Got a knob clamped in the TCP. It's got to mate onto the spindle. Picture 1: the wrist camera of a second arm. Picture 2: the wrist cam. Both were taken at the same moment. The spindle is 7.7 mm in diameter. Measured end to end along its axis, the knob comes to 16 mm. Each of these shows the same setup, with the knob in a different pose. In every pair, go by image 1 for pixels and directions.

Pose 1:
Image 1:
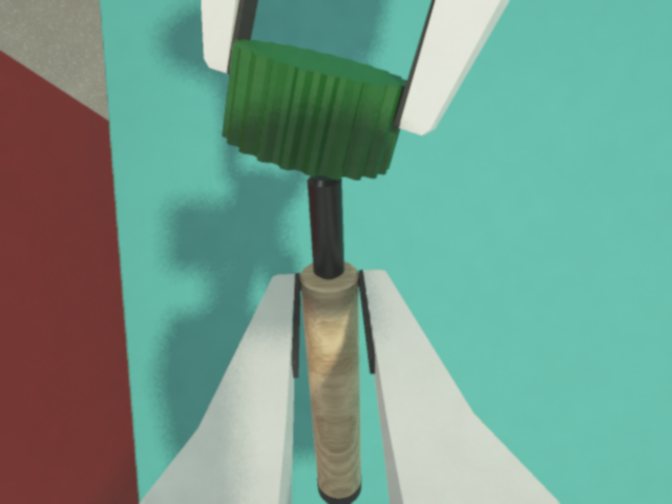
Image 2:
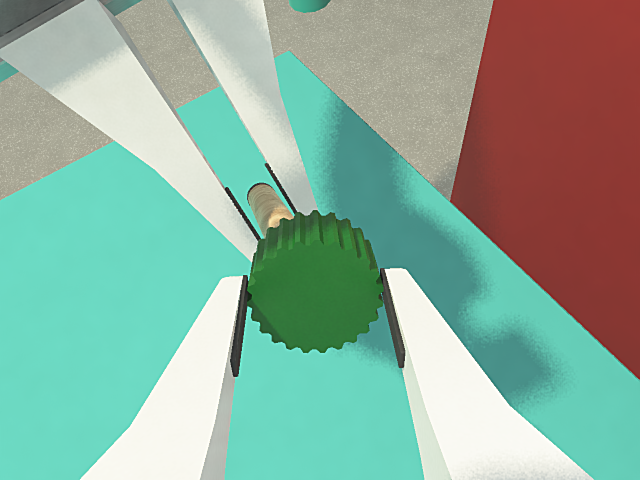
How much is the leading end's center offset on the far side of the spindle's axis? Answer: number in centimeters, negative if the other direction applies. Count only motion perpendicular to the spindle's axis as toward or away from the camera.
-0.43
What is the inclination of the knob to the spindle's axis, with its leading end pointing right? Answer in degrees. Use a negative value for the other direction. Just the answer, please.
-15.0
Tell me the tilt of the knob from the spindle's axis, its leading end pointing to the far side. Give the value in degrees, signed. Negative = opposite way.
-3.4
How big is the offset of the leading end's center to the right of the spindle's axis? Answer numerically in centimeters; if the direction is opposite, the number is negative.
-0.31

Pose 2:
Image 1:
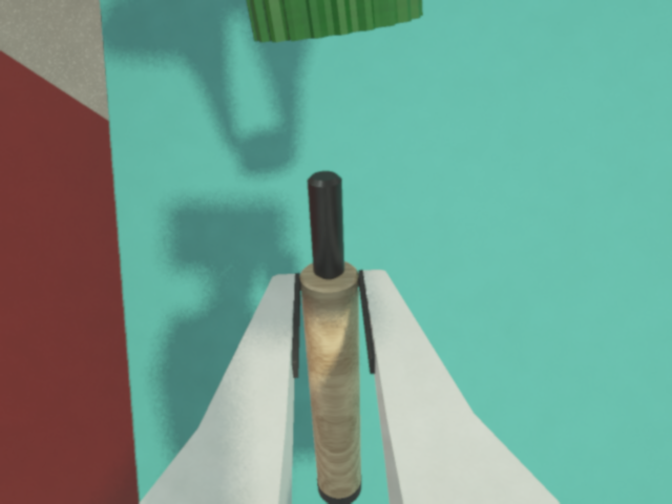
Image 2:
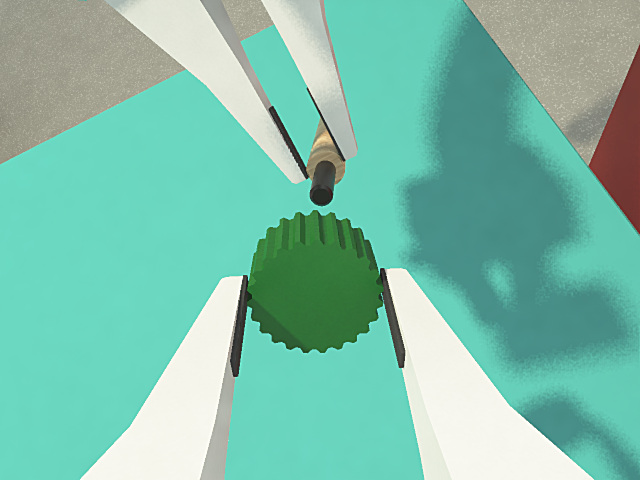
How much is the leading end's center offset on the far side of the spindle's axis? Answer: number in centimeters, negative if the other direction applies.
+0.77
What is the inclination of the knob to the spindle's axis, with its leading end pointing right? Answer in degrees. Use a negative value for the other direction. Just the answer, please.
+5.7
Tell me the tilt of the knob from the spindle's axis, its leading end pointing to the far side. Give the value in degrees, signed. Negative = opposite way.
-2.3
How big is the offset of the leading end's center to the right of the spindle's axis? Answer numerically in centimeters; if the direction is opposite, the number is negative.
+0.39

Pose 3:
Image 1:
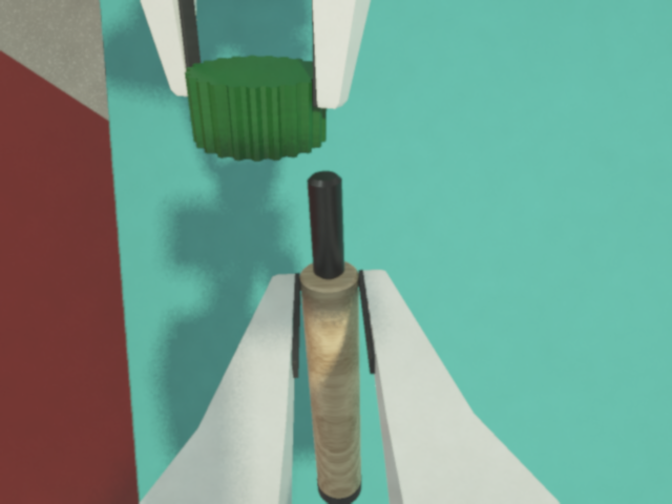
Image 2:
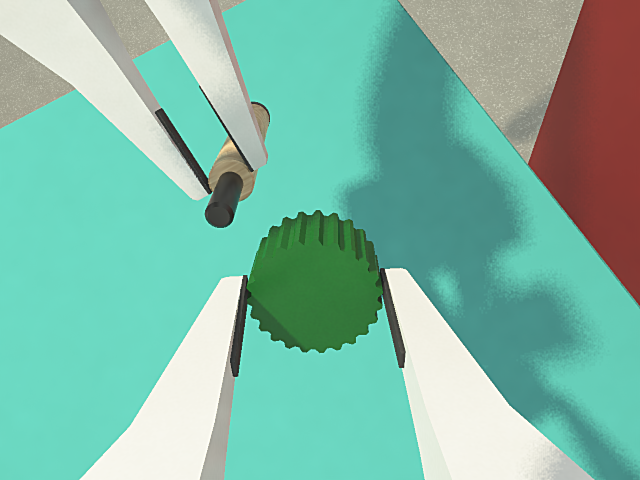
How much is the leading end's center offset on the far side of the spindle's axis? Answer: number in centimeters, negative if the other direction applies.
+2.59
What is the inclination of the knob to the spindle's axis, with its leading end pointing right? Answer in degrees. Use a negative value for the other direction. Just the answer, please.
-3.2
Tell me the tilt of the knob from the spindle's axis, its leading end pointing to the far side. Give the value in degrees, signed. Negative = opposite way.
+1.6
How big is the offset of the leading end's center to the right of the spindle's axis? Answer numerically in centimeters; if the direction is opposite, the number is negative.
-1.39

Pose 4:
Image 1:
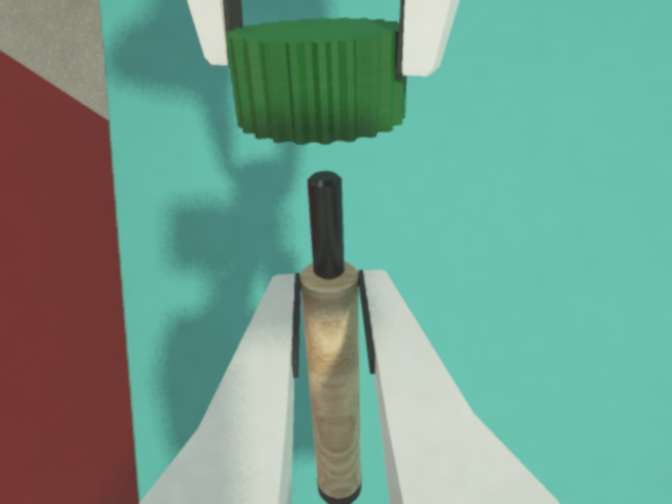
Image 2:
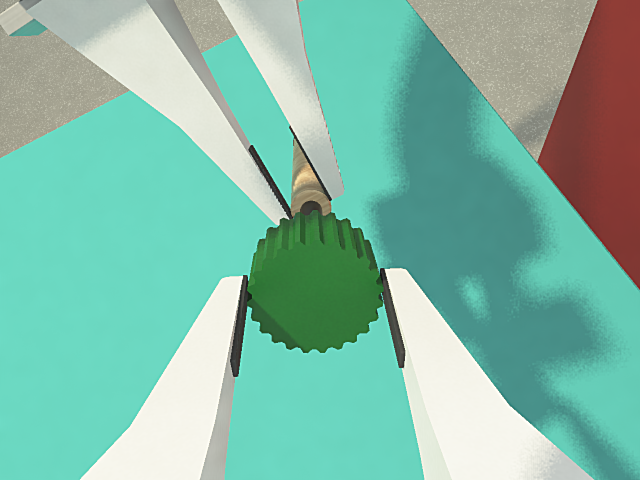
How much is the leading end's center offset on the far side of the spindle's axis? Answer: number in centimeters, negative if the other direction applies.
0.00
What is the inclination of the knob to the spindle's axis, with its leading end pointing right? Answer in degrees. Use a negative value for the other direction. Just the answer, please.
0.0
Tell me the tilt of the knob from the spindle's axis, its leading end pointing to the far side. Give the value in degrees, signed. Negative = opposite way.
0.0
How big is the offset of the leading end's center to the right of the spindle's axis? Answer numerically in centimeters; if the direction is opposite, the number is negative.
0.00

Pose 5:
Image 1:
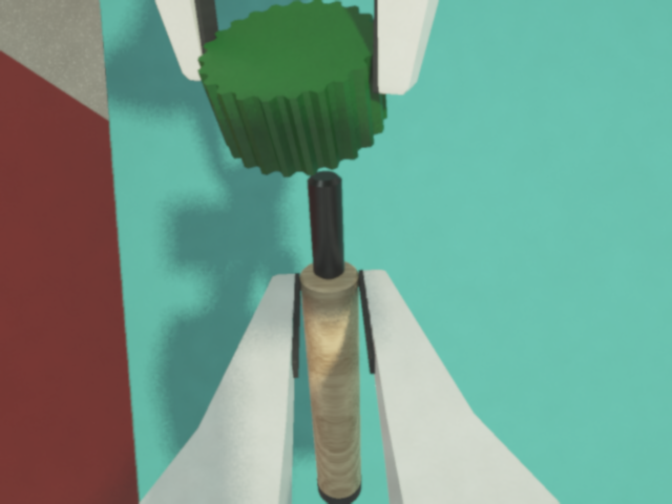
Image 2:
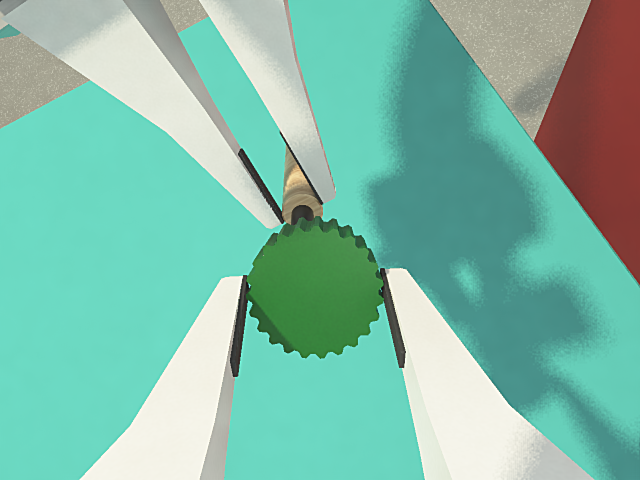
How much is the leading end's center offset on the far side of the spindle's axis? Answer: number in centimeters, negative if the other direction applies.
+0.13
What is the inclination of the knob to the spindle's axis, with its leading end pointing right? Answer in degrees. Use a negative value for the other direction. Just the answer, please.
+7.0
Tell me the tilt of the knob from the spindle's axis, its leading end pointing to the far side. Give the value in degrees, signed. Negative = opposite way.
+19.8
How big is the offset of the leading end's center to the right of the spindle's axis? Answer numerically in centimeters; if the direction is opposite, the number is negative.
-0.33

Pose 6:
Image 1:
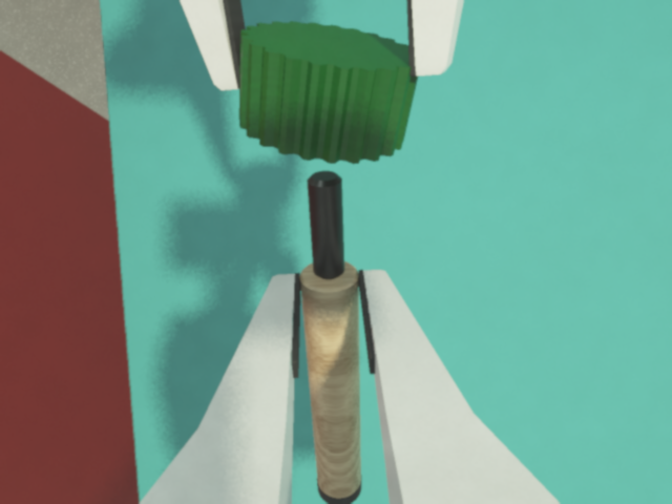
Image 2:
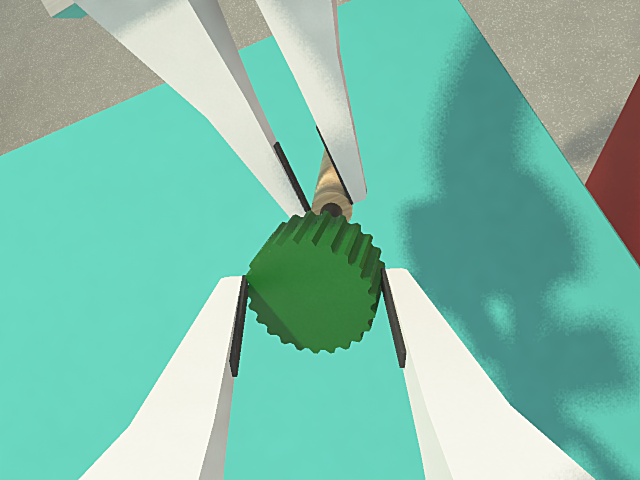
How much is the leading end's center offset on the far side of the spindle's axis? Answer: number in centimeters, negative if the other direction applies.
0.00
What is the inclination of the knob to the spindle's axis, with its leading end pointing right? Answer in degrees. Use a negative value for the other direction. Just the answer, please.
-9.5
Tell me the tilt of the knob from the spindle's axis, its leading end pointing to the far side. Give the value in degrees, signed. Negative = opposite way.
+4.1
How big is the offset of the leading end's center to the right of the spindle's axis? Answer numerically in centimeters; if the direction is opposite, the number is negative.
+0.01
